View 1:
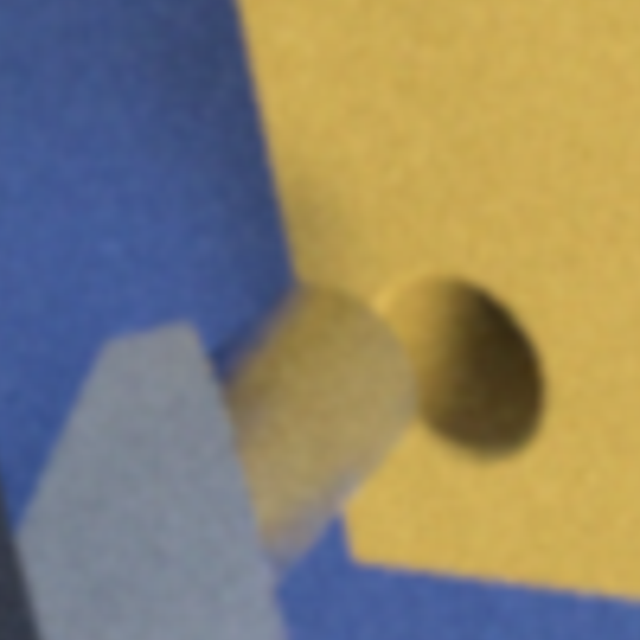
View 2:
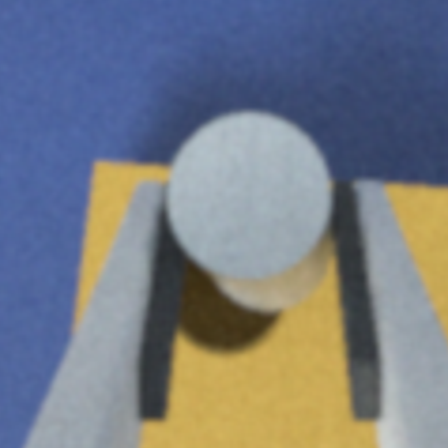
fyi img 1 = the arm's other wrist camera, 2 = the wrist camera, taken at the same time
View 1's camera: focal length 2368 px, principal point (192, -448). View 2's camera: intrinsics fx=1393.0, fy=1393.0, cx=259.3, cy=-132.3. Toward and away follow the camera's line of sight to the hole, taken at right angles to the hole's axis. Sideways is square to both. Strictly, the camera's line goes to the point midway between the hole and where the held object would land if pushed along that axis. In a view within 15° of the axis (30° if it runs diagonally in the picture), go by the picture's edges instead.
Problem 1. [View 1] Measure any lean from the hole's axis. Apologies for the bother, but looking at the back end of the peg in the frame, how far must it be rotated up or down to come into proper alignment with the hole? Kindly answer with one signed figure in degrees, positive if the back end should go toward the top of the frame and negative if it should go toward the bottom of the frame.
+3°
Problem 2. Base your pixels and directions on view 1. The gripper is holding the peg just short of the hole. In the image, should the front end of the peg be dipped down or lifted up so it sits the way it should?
down
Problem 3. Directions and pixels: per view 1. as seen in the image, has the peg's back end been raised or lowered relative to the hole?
it's been lowered.
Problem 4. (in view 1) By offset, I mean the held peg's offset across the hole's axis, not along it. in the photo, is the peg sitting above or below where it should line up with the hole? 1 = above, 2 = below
1
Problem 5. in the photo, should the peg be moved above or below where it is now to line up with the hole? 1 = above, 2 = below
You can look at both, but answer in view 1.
2
